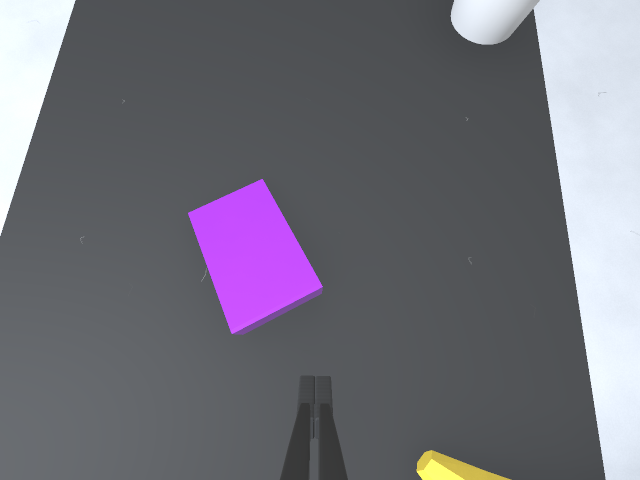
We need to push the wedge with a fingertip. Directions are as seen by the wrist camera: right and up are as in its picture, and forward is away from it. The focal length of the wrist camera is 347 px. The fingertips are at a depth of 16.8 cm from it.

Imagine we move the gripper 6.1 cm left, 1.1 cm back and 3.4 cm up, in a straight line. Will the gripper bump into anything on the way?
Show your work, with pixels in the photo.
Path of the gripper's tip: (315, 384) to (180, 319)
Height above the table: 1.9 cm to 3.8 cm
Nothing is in the way.
Answer: No

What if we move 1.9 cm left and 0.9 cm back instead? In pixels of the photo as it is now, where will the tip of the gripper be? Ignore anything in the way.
(272, 392)

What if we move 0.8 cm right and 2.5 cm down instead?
(331, 435)

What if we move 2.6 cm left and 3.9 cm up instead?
(260, 303)
